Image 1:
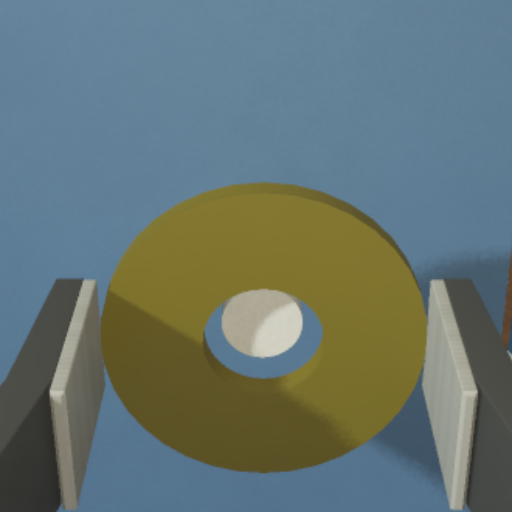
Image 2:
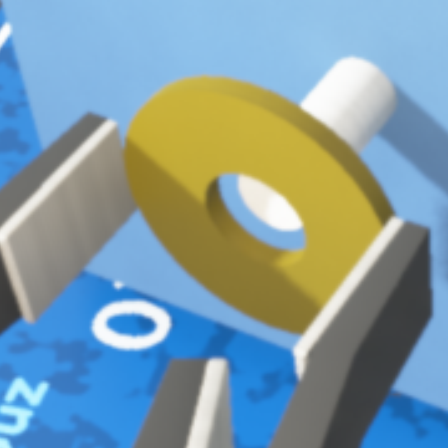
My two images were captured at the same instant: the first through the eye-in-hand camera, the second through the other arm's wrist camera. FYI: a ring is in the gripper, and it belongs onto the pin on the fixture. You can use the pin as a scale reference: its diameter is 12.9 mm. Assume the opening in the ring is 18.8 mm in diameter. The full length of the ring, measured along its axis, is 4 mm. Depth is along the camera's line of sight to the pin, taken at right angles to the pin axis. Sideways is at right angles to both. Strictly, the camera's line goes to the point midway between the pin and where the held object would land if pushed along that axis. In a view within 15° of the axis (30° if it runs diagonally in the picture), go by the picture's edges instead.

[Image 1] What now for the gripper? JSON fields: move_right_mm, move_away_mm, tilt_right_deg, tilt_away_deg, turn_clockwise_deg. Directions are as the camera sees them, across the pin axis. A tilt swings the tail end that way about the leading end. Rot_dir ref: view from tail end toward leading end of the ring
{"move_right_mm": -0.3, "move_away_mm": 0.0, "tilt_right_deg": 0, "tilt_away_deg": 0, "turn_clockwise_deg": 0}
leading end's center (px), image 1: (263,328)
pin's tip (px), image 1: (262,323)
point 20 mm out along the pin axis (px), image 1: (261,395)
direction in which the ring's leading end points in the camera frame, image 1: [0.00, -0.45, 0.89]
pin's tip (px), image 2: (272,198)
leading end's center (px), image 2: (268,204)
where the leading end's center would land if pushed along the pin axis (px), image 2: (273,198)
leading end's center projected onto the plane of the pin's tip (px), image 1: (263,323)
